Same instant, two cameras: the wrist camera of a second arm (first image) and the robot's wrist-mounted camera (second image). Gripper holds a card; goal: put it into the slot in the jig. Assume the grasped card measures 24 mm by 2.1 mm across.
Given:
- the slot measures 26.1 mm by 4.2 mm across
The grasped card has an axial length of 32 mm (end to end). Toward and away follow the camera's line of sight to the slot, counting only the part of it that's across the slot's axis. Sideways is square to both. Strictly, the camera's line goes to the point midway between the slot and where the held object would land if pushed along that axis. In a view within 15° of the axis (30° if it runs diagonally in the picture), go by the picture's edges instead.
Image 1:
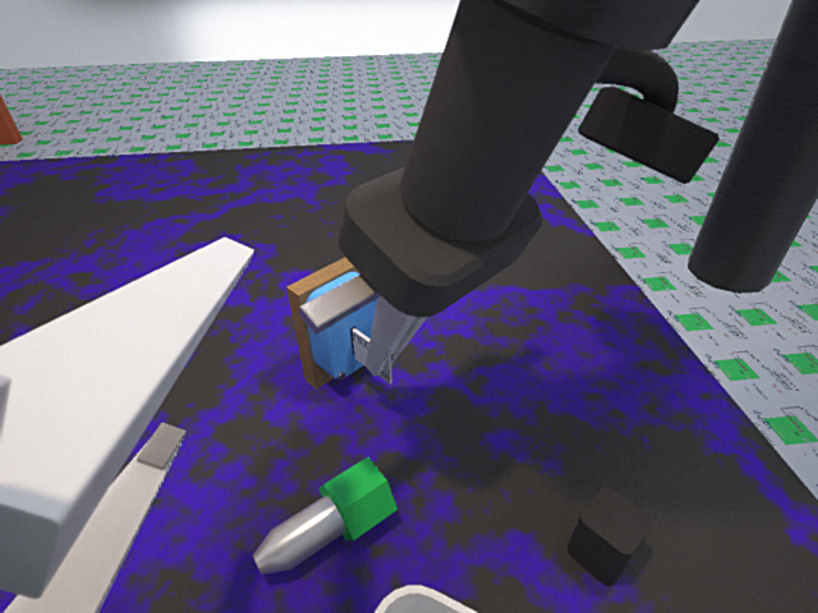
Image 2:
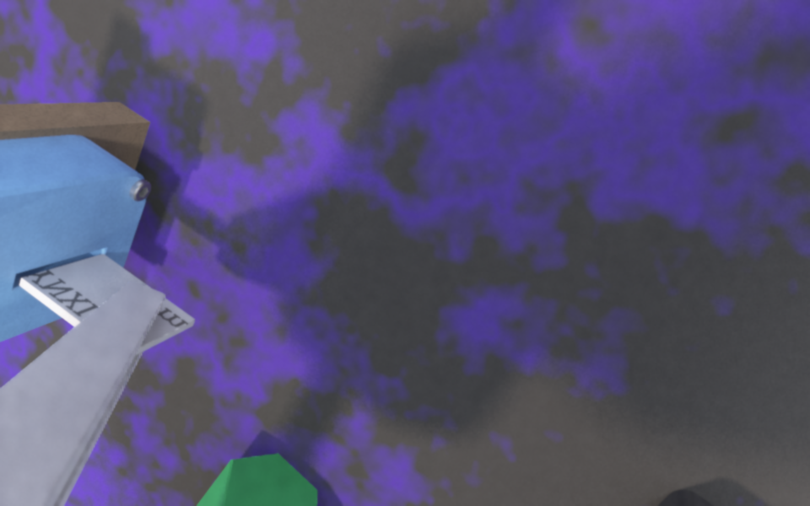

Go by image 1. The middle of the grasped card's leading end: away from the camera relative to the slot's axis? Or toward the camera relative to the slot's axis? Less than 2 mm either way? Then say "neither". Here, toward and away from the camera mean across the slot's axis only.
neither

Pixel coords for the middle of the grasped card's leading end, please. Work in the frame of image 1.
[354, 343]

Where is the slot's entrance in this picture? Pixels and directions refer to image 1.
[354, 343]

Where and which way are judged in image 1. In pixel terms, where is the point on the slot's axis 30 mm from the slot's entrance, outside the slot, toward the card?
[388, 367]

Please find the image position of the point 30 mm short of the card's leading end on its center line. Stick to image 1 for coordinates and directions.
[388, 367]

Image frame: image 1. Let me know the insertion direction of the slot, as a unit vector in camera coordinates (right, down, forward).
[-0.71, -0.42, 0.56]

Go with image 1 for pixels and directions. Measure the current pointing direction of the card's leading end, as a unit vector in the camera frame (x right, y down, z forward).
[-0.71, -0.42, 0.57]

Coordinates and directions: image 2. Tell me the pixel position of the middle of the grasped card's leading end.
[63, 268]

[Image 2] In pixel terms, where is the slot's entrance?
[63, 267]

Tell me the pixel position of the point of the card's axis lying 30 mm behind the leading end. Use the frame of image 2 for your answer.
[155, 335]

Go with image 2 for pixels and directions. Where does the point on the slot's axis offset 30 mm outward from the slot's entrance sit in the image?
[154, 334]

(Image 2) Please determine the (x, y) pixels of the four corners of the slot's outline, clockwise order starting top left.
[17, 274], [106, 248], [102, 261], [13, 289]

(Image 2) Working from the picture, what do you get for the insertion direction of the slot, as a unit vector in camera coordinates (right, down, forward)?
[-0.83, -0.53, 0.18]

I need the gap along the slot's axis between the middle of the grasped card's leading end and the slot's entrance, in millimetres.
0 mm

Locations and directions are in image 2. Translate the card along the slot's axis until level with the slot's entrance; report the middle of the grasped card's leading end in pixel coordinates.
[63, 267]

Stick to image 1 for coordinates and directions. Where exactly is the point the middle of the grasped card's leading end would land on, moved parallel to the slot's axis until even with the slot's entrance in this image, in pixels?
[354, 343]
